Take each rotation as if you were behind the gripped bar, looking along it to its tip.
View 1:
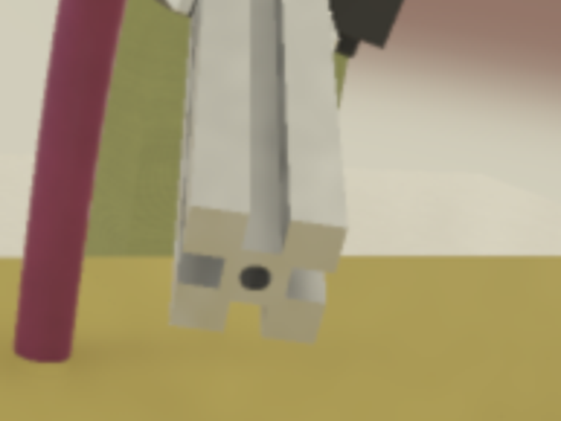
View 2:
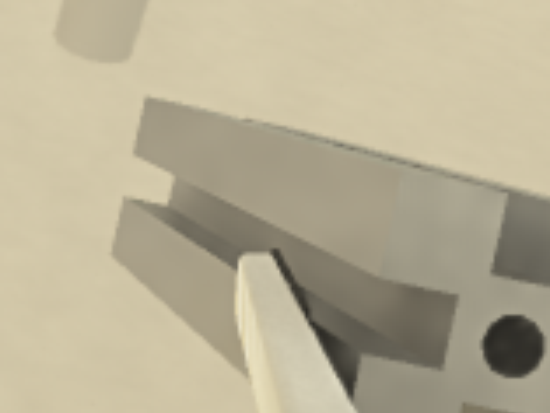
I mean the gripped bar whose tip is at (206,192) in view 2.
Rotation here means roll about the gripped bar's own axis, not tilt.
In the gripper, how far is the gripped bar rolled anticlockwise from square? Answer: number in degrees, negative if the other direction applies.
-11
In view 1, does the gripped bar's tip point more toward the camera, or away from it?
Toward
